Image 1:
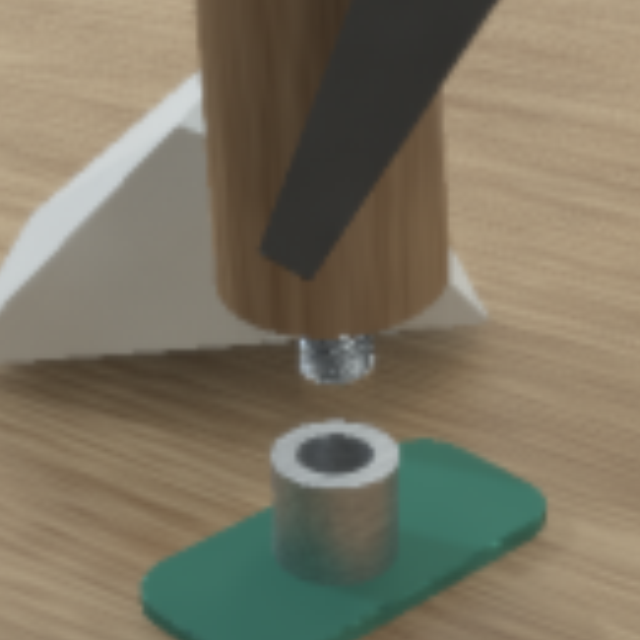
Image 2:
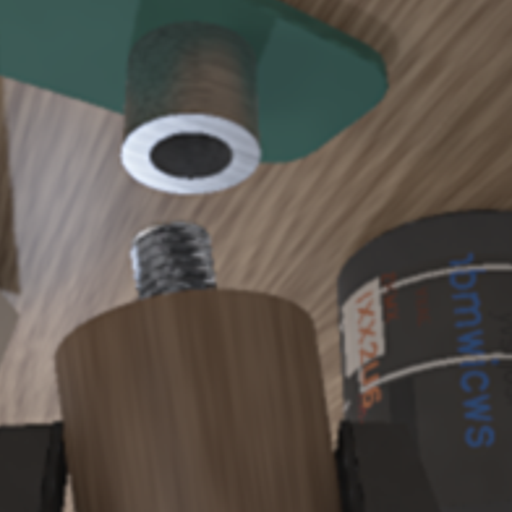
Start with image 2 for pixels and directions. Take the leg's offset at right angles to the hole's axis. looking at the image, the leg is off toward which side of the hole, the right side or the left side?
the left side
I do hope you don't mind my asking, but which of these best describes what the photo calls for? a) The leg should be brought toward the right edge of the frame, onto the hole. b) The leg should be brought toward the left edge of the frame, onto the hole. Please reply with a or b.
a
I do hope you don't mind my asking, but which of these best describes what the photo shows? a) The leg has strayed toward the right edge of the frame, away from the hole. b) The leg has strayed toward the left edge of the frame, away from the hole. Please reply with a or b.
b
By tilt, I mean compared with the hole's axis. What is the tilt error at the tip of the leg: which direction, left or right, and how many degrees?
Left, 7°
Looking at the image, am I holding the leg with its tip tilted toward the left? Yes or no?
Yes
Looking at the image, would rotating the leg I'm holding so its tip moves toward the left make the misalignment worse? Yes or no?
Yes
